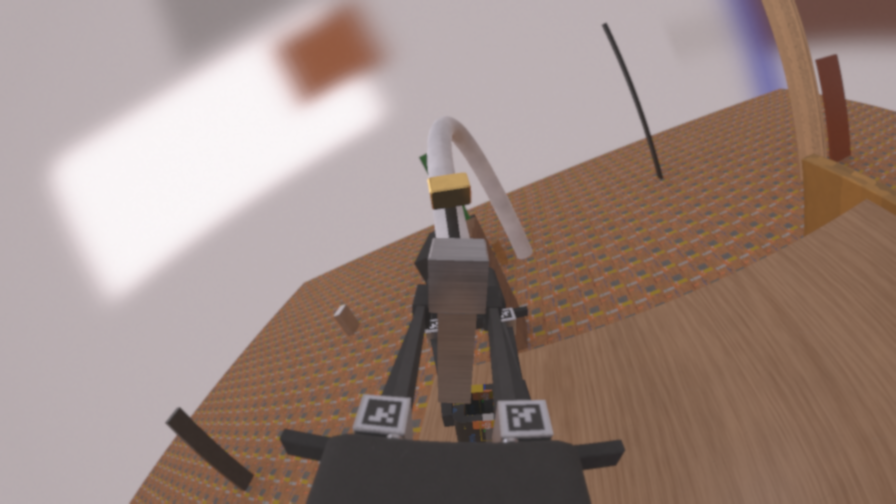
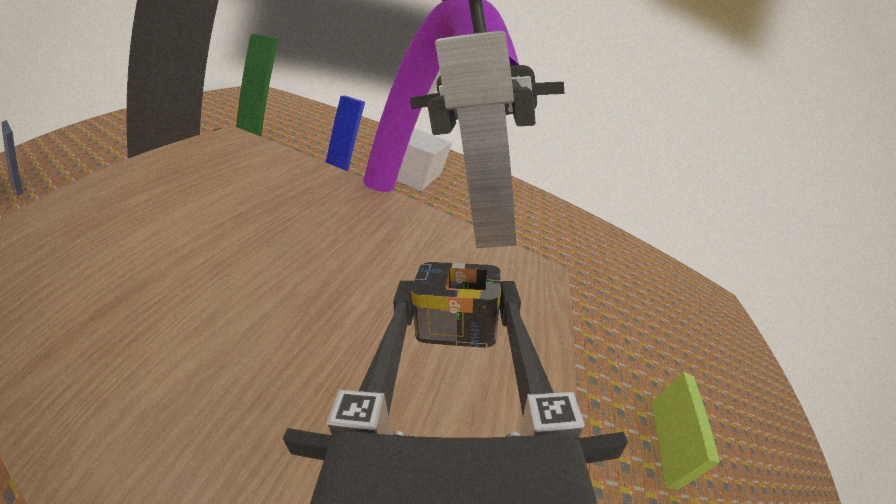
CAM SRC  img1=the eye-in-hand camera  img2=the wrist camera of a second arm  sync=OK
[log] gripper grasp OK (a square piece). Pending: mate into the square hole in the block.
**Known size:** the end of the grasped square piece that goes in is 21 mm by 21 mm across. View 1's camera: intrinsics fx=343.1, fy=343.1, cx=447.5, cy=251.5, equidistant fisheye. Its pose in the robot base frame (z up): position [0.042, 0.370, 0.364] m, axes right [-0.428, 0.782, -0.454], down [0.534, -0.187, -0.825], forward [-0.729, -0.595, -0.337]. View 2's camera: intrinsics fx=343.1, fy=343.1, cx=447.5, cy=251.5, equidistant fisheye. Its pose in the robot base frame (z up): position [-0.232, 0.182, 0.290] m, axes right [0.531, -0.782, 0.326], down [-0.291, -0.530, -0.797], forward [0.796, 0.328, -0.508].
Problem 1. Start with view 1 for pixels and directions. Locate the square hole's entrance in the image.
(478, 403)
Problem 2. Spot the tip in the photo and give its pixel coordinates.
(454, 391)
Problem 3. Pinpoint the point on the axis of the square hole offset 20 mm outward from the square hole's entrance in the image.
(477, 385)
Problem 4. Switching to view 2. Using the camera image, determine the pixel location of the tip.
(496, 237)
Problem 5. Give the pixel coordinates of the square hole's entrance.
(466, 278)
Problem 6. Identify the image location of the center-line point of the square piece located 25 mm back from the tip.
(492, 194)
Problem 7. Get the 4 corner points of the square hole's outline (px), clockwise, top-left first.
(450, 267), (487, 269), (485, 290), (444, 288)
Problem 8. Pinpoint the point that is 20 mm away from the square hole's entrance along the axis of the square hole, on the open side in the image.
(467, 246)
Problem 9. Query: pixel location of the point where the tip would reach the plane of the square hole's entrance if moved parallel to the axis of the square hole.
(494, 273)
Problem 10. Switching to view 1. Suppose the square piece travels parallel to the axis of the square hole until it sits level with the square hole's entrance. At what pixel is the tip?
(457, 411)
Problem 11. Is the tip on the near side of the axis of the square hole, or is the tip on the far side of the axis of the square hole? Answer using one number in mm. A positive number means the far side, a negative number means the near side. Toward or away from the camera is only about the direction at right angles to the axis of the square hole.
-5.8
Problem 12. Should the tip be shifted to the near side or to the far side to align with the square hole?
Far side
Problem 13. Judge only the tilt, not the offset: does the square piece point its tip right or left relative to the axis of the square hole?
Left
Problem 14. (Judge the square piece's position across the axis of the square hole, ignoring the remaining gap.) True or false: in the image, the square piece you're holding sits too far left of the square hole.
True
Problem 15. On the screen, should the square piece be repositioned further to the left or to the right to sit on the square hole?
It should be repositioned further to the right.
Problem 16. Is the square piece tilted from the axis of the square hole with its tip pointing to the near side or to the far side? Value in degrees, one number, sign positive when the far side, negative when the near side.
-3
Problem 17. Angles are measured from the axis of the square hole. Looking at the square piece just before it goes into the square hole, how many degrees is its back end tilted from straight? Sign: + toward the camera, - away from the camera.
-3°
